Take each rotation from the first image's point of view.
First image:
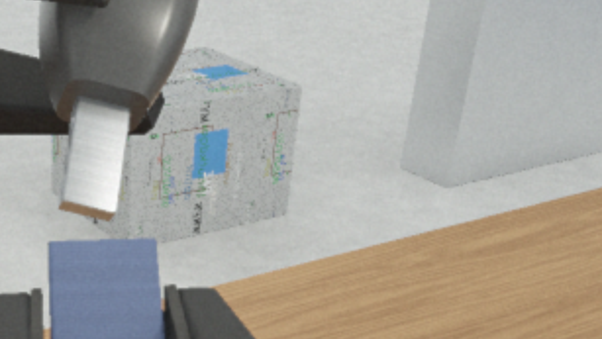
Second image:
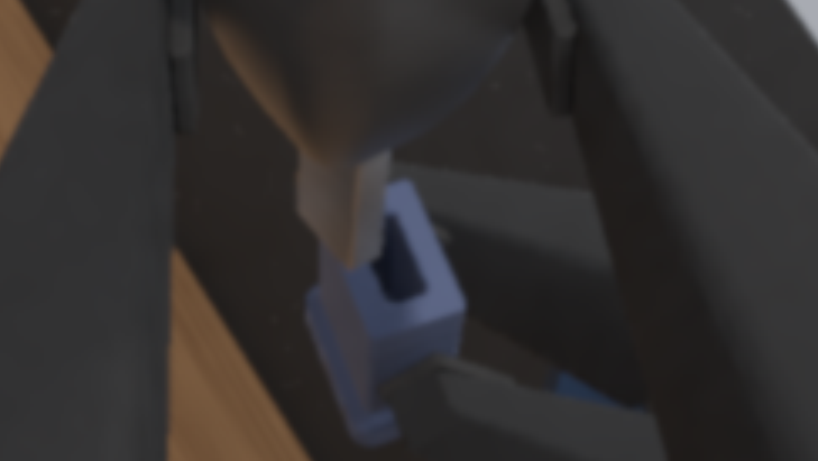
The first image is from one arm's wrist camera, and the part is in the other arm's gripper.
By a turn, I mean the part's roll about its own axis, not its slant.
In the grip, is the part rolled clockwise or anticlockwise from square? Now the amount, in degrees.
31 degrees clockwise

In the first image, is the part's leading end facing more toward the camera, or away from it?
Toward

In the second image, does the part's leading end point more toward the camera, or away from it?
Away
